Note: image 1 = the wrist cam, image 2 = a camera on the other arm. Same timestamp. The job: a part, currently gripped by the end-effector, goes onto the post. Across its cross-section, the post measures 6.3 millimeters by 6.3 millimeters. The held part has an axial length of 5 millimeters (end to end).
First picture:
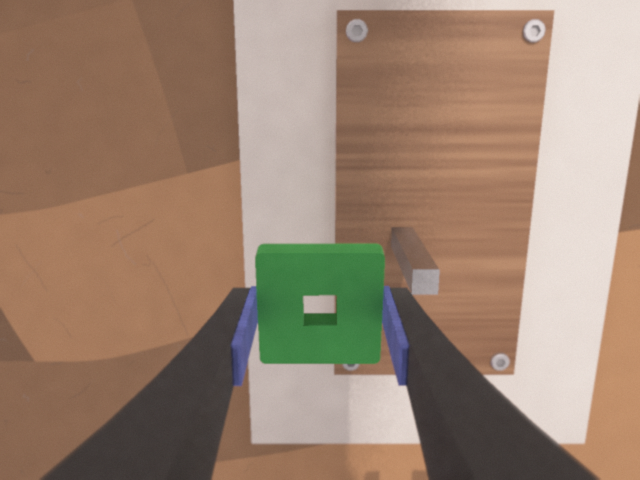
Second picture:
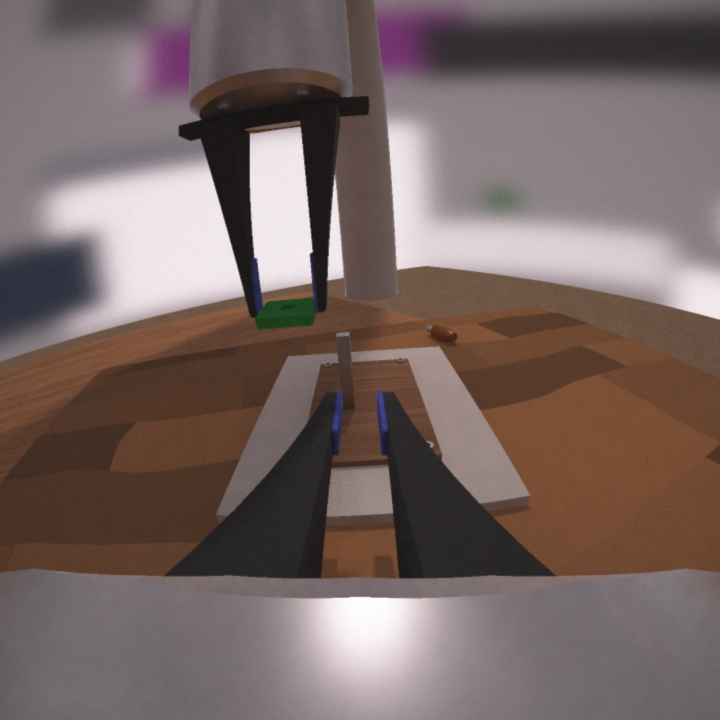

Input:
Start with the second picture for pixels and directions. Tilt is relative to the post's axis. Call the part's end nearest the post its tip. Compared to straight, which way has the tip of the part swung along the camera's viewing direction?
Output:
Away from the camera

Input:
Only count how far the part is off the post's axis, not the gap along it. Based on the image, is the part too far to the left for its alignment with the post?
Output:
Yes

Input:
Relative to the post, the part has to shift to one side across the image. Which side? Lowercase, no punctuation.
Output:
right
